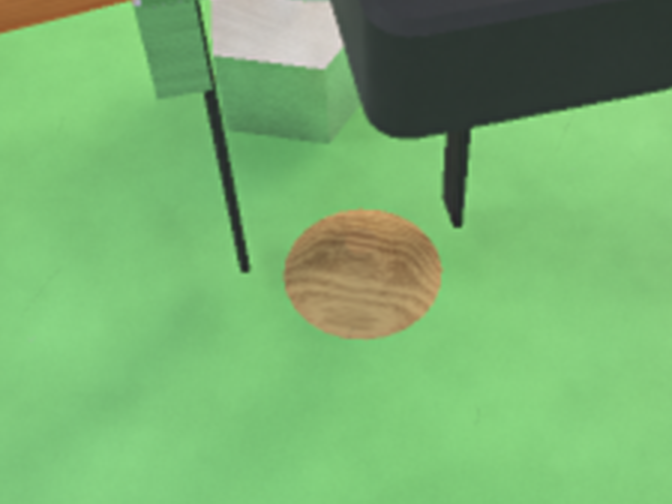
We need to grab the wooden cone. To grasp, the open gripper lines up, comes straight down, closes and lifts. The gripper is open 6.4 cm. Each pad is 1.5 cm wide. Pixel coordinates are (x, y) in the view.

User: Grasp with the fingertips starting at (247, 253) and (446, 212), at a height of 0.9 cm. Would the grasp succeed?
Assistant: No.
